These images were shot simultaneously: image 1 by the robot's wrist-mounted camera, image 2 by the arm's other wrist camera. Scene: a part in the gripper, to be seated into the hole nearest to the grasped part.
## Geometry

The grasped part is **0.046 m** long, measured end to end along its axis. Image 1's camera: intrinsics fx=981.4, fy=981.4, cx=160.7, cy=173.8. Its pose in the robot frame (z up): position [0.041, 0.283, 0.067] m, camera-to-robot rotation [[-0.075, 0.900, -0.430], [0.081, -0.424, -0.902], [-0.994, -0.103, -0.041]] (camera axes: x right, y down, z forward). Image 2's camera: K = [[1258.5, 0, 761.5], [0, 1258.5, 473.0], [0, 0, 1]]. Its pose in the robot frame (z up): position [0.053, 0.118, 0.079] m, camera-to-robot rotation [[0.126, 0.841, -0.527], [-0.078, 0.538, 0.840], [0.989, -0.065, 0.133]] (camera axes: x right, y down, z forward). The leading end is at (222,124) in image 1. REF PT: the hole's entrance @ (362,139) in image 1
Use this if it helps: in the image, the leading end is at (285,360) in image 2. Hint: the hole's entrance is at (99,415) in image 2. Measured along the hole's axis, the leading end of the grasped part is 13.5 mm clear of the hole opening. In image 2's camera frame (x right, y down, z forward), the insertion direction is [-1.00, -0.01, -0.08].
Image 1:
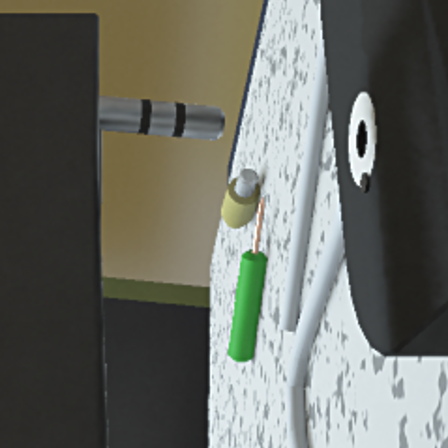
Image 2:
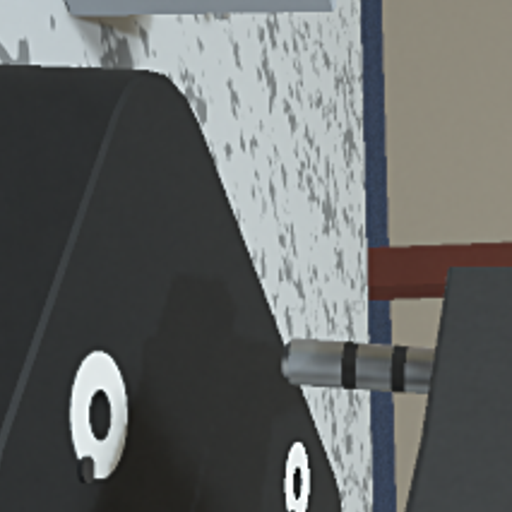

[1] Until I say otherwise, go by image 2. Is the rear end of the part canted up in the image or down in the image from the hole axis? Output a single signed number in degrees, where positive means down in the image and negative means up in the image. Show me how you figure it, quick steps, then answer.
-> Leading end at (285,360)
10 mm back along its center line: (425,371)
If it were straight, that would be at (423,363)
The difference has a component of 7.1 px down in the image
At about 13.39 px/mm, that's 7.1 / 13.39 = 0.5 mm
Its rear end leans asin(0.5 / 10) = 3° that way, so its leading end points up in the image
So: 3

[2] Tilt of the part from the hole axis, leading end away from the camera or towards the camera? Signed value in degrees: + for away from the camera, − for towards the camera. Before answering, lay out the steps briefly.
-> If it were straight, the part would be seen about 74° from end-on
It's seen about 80° from end-on
Its rear end leans 80 - 74 = 6° away from the camera, so its leading end points towards the camera
So: -6

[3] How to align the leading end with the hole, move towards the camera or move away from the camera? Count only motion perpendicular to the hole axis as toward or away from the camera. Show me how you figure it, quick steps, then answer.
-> Image 2: leading end at (285,360), hole at (99,415)
Image 1: leading end at (222,124), hole at (362,139)
Let g be the gap along the axis, d the offset away from image 2's camera, and s the offset downward in image 2
s ≈ -4.3 mm
In image 2 it looks 12.1 mm out along the axis: 0.92 g + 0.39 d + 0.01 s = 12.1
In image 1 it looks -1.3 mm across the axis (down is positive): -0.89 d + 0.45 s = -1.3
Solving: g = 13.5 mm, d = -0.7 mm
So: away
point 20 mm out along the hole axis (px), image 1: (162,134)
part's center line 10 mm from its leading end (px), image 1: (125,115)
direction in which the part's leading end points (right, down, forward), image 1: [0.98, 0.08, 0.17]
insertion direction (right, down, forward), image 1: [1.00, 0.02, 0.08]
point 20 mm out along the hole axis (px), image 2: (377,419)
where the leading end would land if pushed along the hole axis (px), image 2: (94,357)
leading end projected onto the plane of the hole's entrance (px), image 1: (351,127)

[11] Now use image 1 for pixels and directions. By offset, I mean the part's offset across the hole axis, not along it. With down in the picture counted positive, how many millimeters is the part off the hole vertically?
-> -1.2 mm

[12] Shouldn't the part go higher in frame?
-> No

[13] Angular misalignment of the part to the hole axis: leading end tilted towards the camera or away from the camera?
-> away

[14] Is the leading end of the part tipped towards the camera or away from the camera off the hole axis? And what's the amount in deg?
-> 5° away
